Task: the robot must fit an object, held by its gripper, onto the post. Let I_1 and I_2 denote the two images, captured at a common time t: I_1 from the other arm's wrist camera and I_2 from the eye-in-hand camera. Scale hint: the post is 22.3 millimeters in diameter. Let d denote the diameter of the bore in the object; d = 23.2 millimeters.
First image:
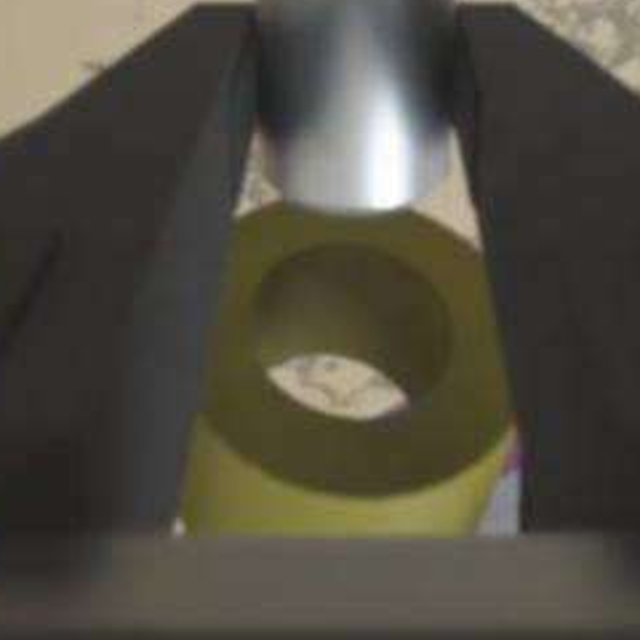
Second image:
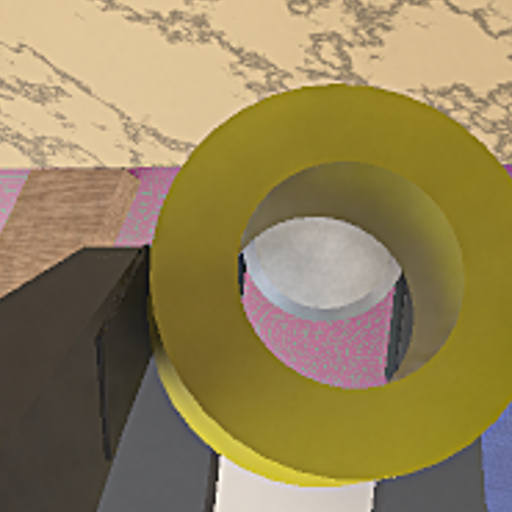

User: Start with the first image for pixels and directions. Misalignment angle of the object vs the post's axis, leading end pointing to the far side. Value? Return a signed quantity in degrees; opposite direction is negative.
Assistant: -19
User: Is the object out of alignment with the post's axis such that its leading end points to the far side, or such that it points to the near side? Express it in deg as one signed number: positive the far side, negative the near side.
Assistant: -19
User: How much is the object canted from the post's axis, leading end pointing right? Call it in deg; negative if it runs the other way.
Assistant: 8
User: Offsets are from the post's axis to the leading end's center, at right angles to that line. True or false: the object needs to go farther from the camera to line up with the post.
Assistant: True
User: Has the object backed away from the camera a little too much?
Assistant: No
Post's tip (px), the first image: (354, 178)
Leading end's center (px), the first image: (352, 322)
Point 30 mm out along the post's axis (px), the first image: (354, 405)
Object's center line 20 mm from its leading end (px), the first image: (330, 431)
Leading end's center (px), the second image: (318, 311)
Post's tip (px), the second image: (324, 238)
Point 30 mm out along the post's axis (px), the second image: (322, 252)
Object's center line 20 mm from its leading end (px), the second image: (350, 274)
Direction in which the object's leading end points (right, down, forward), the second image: [-0.13, 0.29, 0.95]
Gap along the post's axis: 13.5 mm
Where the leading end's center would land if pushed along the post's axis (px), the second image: (319, 299)
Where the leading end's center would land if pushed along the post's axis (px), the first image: (352, 210)
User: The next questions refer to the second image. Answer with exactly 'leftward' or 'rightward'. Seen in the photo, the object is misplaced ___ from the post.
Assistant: leftward
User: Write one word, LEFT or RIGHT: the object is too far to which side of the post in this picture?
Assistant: LEFT
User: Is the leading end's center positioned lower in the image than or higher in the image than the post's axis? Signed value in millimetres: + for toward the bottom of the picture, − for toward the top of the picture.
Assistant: 7.9
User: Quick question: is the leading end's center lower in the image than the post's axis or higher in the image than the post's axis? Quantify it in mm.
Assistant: Lower, 7.9 mm
